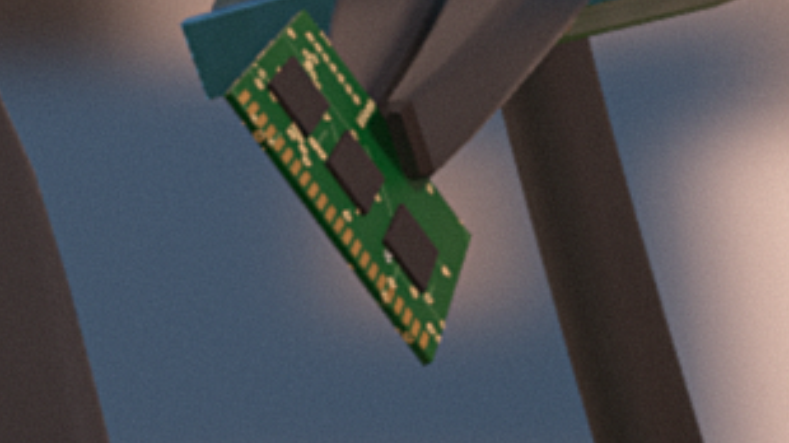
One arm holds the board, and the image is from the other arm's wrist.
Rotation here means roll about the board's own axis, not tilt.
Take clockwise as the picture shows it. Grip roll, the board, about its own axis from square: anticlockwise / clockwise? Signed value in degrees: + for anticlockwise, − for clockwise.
18

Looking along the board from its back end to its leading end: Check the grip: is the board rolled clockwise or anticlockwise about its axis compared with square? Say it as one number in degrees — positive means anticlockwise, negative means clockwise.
-18
